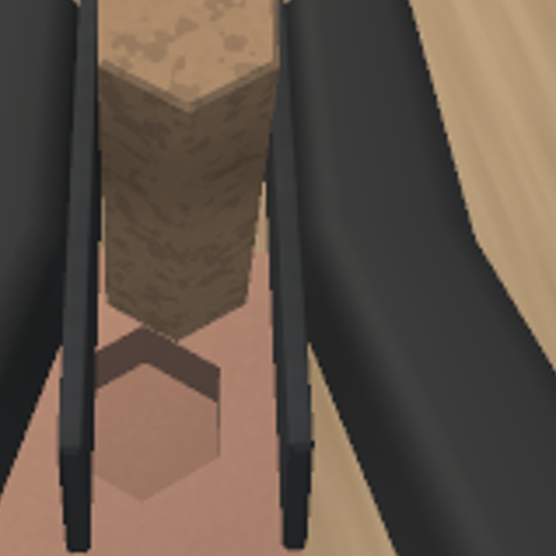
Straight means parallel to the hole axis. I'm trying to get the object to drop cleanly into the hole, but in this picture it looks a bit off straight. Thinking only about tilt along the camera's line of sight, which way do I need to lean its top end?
Toward the camera
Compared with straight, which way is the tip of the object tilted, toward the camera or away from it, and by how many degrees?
Toward the camera, 3°
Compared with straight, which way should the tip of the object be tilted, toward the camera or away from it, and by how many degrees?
Away from the camera, 3°
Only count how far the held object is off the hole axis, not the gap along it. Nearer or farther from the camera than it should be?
farther
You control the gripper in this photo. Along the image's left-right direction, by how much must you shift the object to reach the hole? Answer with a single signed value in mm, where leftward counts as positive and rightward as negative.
+3 mm
